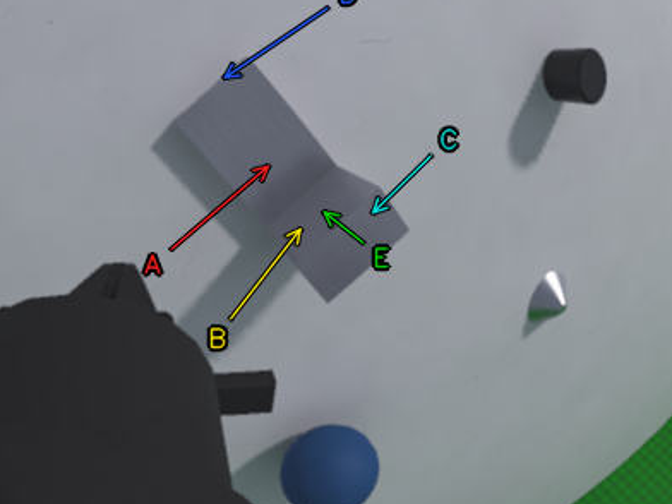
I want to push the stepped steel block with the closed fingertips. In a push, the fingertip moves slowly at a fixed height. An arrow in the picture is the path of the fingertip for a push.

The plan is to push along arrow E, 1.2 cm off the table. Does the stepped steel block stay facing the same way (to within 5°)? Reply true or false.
true
